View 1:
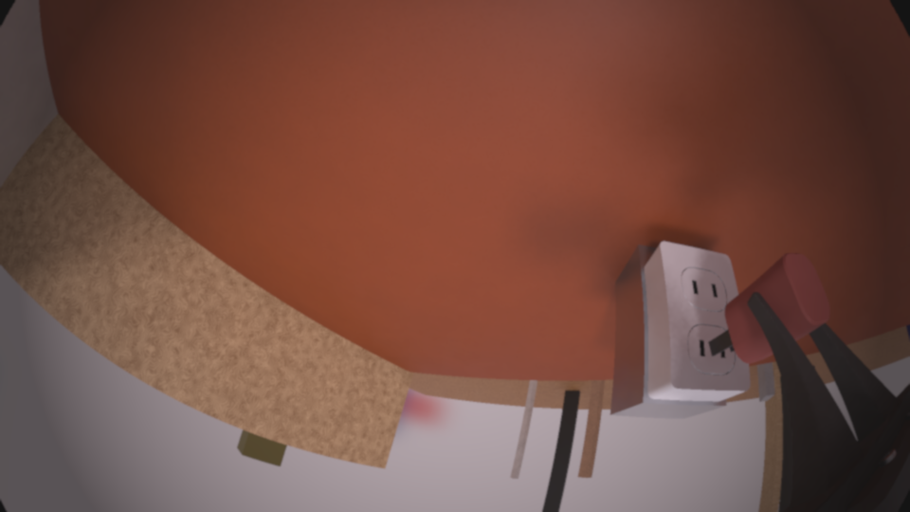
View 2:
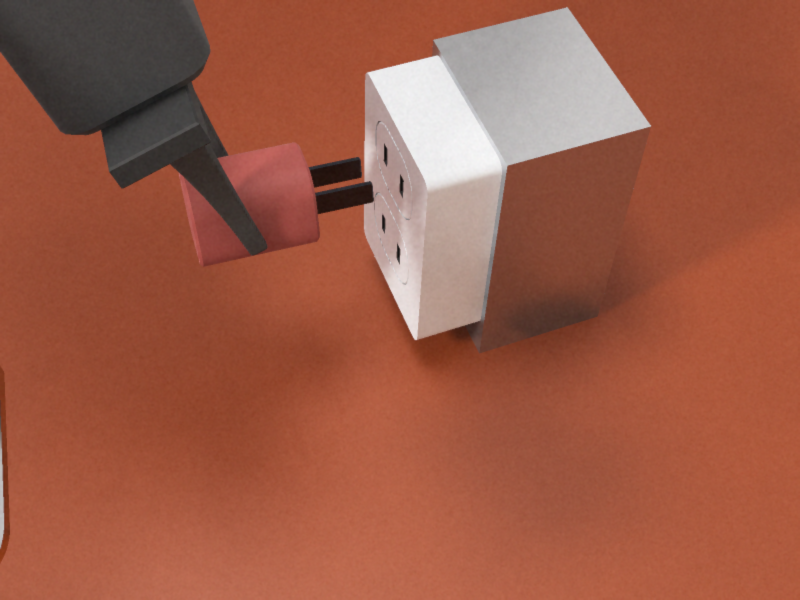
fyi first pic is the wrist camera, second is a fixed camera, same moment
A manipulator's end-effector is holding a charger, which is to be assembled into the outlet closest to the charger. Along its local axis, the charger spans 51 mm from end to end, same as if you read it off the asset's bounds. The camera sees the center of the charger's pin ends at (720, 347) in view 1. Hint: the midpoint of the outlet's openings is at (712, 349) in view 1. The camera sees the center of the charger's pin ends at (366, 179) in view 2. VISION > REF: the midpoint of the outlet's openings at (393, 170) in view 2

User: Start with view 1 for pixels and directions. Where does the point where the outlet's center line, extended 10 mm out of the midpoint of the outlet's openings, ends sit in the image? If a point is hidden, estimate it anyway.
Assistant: (725, 340)
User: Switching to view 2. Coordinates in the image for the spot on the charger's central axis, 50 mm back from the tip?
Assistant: (191, 216)
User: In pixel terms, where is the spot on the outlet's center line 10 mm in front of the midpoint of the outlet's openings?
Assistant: (360, 179)
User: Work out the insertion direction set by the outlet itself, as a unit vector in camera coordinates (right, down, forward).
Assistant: [0.93, -0.28, 0.24]
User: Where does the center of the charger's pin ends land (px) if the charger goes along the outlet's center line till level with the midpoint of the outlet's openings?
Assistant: (397, 170)
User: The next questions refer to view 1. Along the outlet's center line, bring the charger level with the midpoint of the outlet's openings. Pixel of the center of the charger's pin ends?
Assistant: (708, 354)
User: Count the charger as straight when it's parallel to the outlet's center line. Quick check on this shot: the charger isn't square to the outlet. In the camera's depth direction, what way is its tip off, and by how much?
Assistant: Toward the camera, 4°
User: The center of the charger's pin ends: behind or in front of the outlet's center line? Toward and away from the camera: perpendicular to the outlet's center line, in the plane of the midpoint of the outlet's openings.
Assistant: In front
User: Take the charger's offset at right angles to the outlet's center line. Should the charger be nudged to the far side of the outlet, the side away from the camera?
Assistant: Yes
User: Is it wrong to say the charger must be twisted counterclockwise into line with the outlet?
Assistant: Yes
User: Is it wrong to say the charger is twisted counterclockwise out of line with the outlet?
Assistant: No
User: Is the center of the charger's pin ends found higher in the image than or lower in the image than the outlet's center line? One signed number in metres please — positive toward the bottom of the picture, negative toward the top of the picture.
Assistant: +0.0012
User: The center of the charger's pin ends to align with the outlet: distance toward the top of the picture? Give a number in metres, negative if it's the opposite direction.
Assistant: +0.0012
